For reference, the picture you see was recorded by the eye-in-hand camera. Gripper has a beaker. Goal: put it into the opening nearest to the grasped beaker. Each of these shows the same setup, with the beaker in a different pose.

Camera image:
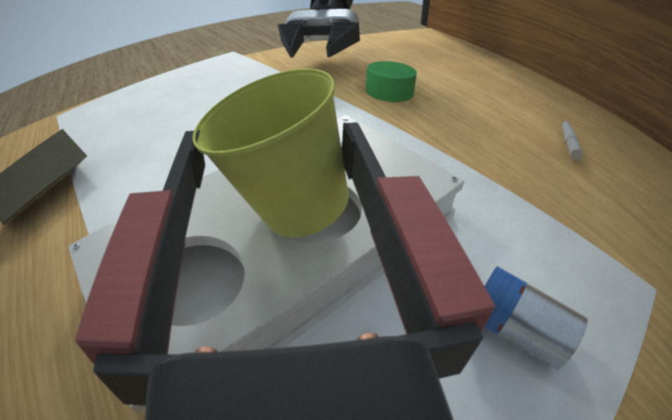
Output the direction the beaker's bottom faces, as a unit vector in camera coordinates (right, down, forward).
[0.28, 0.69, 0.67]

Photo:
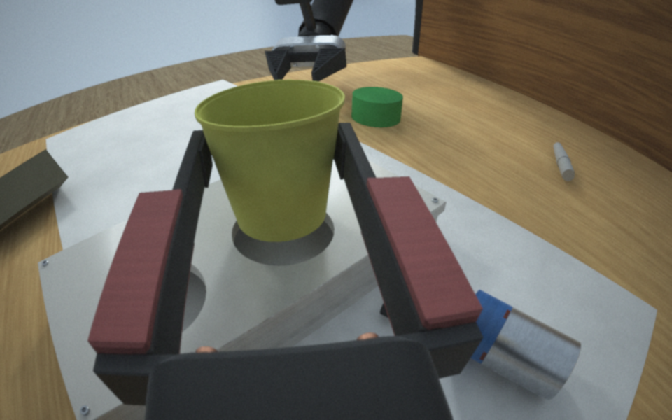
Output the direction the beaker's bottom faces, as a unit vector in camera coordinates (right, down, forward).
[0.02, 0.82, 0.57]

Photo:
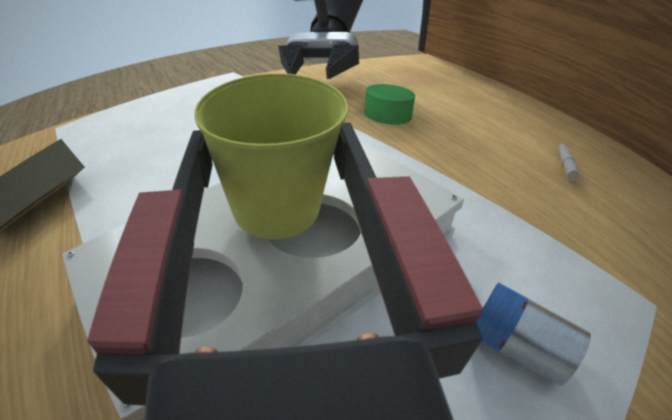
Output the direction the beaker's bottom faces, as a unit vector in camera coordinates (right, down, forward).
[-0.07, 0.72, 0.69]

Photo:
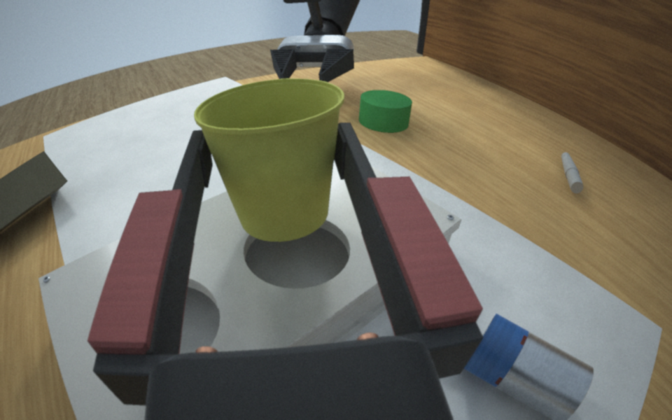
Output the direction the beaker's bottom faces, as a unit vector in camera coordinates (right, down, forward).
[0.04, 0.81, 0.59]

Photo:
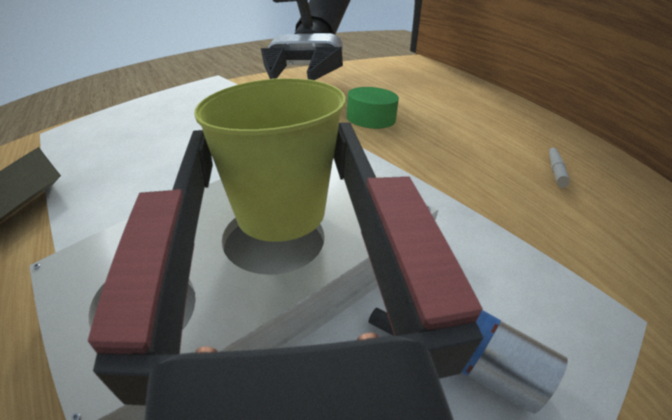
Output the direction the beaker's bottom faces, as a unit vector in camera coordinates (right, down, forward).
[0.00, 0.80, 0.60]

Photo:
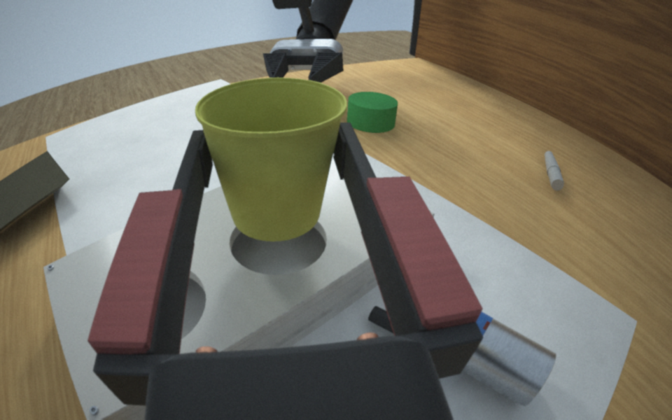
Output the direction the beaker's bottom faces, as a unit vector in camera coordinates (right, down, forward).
[-0.05, 0.79, 0.61]
